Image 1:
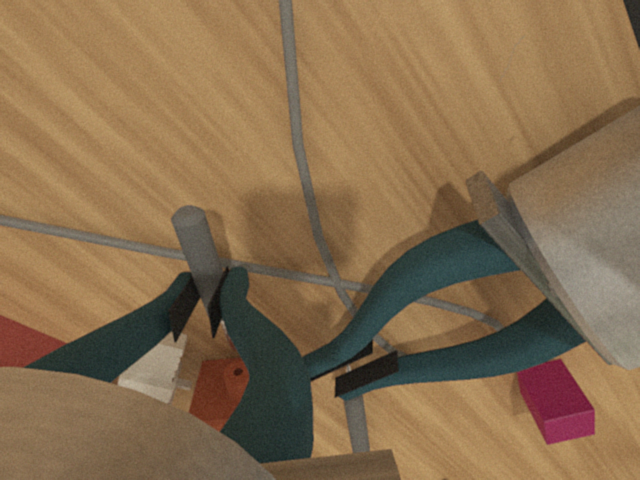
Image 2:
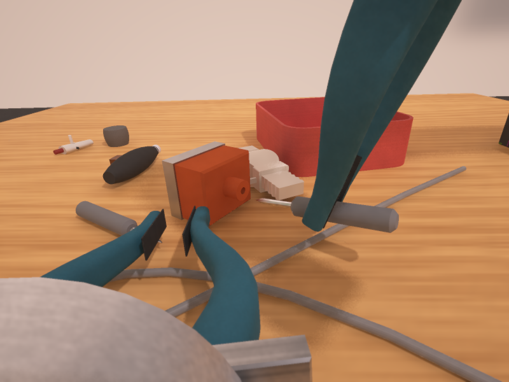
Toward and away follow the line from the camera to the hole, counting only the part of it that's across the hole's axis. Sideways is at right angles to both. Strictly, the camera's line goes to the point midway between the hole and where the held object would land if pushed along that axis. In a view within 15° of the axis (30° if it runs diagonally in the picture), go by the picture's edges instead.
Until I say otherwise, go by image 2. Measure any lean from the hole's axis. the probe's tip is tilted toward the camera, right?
no
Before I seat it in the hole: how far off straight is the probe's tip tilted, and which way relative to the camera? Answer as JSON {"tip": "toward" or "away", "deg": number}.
{"tip": "away", "deg": 4.6}
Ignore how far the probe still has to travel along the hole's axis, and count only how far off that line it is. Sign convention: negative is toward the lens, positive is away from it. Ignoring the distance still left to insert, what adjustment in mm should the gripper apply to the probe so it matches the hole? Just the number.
-2.0
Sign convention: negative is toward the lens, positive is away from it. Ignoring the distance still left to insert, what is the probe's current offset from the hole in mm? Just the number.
2.0
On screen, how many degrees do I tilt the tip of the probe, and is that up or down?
7.0°, up
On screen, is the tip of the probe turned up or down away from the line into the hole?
down
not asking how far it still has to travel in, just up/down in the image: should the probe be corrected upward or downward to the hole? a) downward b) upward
b
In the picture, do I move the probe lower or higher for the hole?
Move it higher in the picture.
